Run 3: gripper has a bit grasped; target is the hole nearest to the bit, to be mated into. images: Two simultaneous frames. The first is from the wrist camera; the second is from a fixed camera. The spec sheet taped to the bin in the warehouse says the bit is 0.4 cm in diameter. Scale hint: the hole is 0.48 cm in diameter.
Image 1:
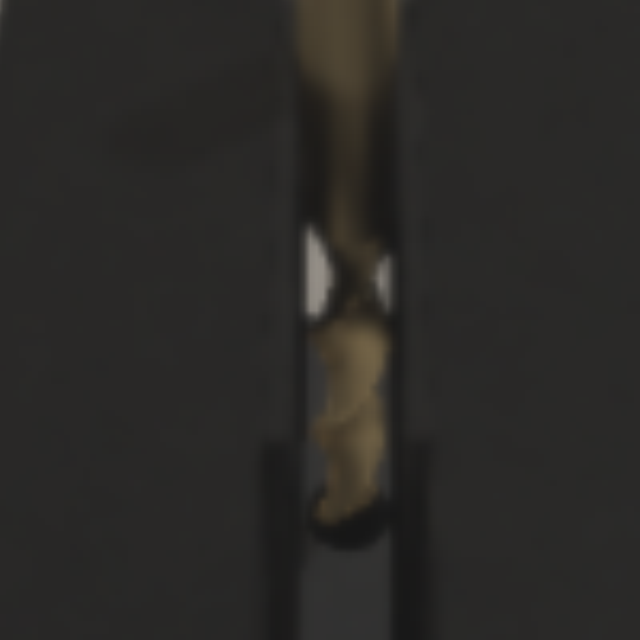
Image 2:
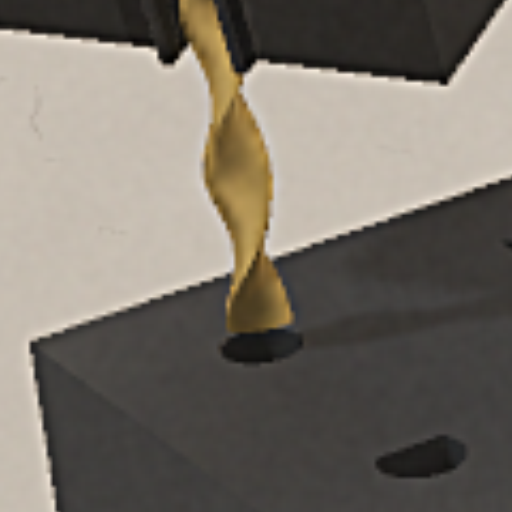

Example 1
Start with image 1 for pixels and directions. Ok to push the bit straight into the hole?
Yes. It's lined up and straight, so guide it straight in.
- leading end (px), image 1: [346, 501]
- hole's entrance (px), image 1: [348, 512]
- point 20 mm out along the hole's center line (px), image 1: [349, 329]
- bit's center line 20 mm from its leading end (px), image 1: [347, 311]
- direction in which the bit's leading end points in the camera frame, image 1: [0.03, 0.71, 0.71]
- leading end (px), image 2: [259, 324]
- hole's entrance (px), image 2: [261, 344]
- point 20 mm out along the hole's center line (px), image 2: [216, 30]
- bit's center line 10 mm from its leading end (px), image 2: [236, 169]
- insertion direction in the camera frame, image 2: [0.05, 0.85, 0.53]
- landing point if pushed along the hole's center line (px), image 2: [262, 345]
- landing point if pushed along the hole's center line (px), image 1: [346, 511]
